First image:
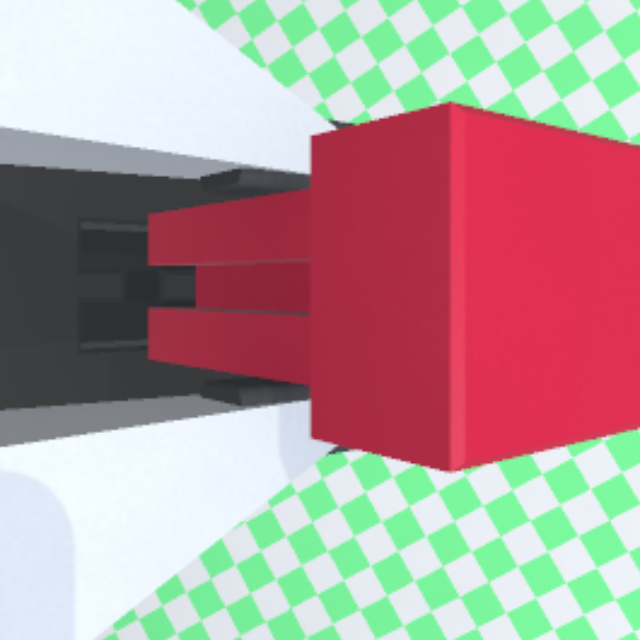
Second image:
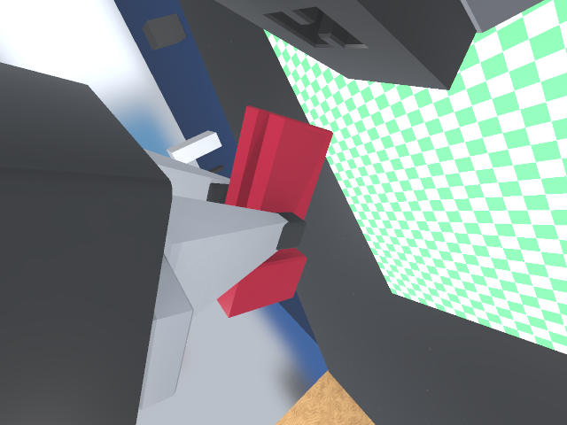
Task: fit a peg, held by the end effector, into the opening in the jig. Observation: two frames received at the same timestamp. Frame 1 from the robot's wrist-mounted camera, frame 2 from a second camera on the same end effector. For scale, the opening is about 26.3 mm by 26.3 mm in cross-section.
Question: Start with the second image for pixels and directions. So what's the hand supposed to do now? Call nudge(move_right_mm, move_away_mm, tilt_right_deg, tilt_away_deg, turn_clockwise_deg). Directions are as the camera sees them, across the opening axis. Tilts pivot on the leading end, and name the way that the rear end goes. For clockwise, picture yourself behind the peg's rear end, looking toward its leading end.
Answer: nudge(0.1, -0.3, 0, 0, 0)
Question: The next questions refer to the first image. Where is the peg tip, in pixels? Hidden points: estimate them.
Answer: (212, 286)
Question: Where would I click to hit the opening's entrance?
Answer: (144, 285)
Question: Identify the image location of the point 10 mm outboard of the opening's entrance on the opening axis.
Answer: (164, 285)
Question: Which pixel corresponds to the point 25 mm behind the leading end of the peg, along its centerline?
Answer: (286, 286)
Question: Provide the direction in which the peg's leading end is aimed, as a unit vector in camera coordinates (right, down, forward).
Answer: [-0.68, 0.00, 0.73]
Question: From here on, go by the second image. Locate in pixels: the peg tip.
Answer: (290, 118)
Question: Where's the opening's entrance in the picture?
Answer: (315, 31)
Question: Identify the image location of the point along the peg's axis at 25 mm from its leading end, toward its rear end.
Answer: (273, 177)
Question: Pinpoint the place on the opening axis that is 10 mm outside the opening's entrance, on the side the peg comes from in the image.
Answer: (306, 61)
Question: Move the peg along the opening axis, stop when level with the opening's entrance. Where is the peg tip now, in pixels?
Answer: (315, 31)
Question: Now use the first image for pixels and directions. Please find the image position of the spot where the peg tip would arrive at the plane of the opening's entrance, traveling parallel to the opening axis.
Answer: (145, 286)
